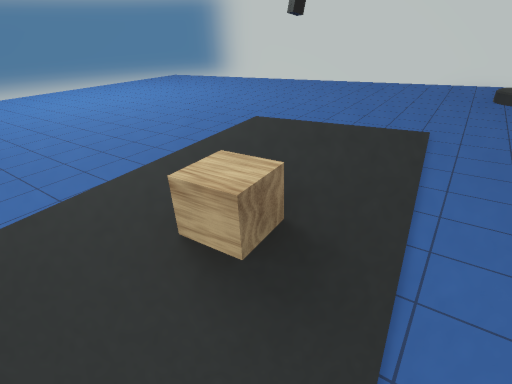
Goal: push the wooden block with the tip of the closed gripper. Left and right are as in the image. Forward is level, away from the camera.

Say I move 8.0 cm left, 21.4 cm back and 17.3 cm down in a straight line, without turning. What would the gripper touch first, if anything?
The wooden block
